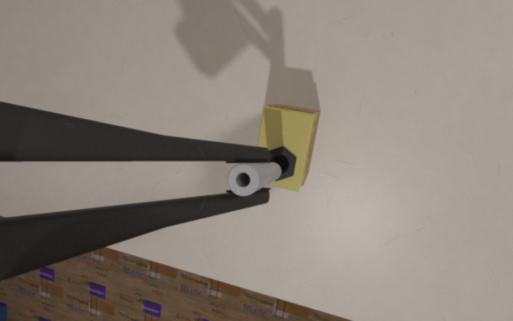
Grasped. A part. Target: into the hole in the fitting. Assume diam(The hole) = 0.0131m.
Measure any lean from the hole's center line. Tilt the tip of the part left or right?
Right

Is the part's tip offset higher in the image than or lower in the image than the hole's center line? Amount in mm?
0 mm

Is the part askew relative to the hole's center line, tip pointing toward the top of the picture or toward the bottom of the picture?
down

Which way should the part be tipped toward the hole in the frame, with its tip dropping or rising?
rising

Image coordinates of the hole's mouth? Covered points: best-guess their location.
(278, 164)

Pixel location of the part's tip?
(272, 171)

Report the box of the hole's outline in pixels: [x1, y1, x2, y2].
[270, 155, 287, 172]

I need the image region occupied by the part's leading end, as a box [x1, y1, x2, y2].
[263, 162, 281, 180]

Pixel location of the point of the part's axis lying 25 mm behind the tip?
(267, 172)

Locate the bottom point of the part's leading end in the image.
(271, 180)

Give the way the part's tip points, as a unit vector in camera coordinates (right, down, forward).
[0.16, 0.00, 0.99]

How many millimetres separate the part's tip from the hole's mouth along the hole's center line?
Unclear when looking along the axis: roughly 9 to 35 mm. A side view would settle it.

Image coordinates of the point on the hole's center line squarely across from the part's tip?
(272, 171)

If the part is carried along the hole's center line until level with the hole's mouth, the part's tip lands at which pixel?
(278, 164)
